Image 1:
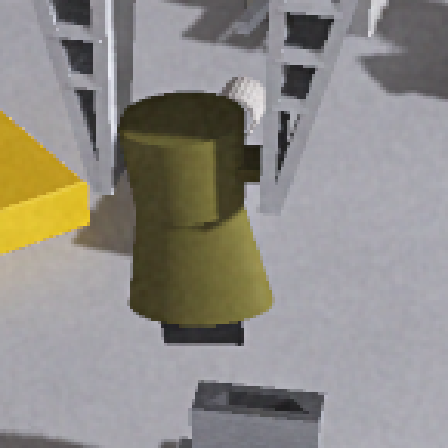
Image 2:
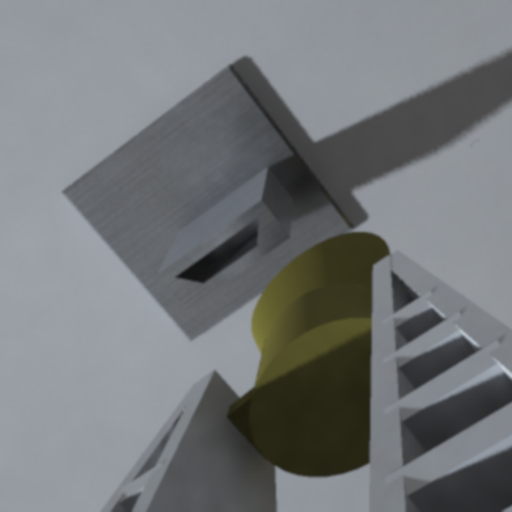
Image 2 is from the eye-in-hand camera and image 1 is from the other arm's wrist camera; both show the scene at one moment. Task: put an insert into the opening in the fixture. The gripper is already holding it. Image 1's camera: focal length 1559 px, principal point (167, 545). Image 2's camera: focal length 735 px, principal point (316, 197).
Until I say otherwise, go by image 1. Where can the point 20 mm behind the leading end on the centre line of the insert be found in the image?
(195, 250)
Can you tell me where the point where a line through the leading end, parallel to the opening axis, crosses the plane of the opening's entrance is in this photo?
(205, 355)
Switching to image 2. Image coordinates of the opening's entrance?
(223, 256)
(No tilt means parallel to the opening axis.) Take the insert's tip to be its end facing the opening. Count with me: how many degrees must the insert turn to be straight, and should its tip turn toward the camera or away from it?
5.1 degrees, toward the camera.
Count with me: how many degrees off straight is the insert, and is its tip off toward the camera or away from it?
5.1 degrees, away from the camera.
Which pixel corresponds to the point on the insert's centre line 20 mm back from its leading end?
(324, 316)
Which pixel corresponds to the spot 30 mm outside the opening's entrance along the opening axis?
(199, 334)
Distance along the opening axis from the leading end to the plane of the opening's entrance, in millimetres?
3.3 mm
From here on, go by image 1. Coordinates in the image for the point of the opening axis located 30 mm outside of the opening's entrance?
(262, 258)
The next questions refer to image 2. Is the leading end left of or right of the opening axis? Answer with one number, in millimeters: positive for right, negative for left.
16.6
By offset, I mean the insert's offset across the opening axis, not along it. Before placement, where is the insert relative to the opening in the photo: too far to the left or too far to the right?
It's too far to the right.
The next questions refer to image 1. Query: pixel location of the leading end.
(204, 341)
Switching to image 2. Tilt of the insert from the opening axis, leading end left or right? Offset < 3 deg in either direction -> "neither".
neither
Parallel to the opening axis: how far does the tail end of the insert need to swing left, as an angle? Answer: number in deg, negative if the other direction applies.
1.1
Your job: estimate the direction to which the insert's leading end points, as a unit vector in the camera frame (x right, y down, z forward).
[-0.05, -0.19, 0.98]
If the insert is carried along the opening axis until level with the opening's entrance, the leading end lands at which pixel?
(317, 268)
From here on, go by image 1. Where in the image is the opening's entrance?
(258, 401)
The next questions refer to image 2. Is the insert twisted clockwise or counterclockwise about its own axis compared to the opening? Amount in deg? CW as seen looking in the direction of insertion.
2.8 deg counterclockwise
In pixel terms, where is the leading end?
(317, 275)
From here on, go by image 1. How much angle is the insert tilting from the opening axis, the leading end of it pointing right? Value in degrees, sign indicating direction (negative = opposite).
4.7
